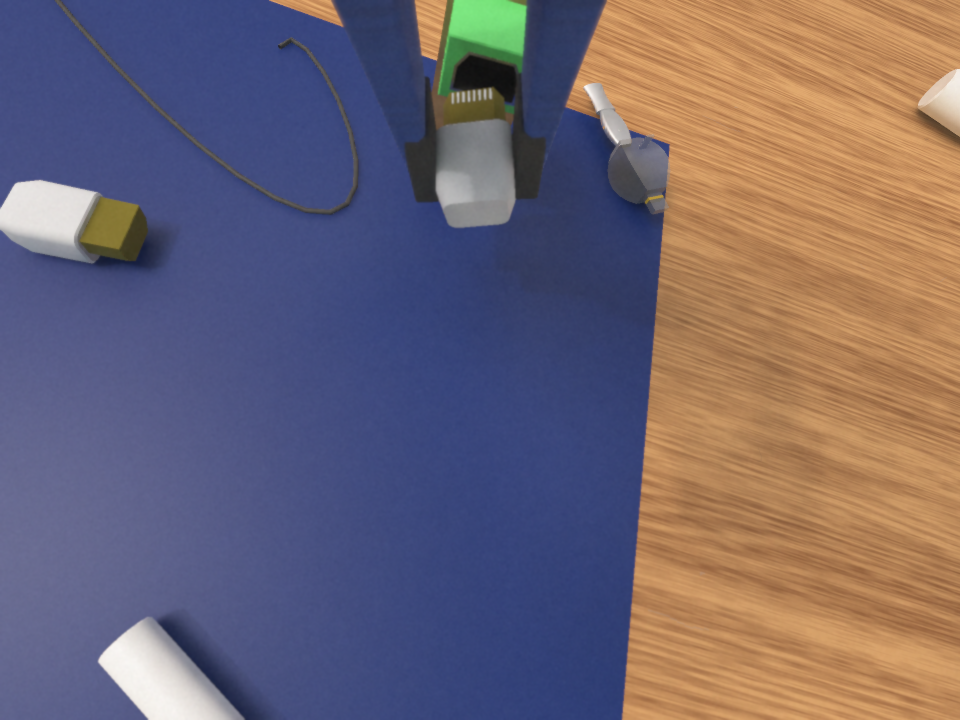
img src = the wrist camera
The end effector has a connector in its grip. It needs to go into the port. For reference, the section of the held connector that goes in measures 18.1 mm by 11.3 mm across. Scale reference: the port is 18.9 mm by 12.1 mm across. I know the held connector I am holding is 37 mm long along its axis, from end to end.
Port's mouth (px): (487,78)
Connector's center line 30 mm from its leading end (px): (476,193)
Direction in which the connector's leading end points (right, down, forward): [-0.02, -0.97, 0.24]
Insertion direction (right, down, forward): [0.10, -0.92, 0.38]
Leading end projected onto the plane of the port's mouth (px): (475,88)

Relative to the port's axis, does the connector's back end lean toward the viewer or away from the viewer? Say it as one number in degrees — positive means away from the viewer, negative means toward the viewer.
8

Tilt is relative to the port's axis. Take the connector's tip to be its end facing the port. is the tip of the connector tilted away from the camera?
no

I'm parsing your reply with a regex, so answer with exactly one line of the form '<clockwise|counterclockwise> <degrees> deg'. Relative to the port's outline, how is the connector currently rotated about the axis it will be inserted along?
counterclockwise 19 deg

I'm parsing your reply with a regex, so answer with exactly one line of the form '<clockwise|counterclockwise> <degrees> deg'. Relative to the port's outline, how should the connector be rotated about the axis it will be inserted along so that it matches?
clockwise 19 deg

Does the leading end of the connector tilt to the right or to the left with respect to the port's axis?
Left

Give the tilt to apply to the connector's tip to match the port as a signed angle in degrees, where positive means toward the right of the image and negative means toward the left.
+8°

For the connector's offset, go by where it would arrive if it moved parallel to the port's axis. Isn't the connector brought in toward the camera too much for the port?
No
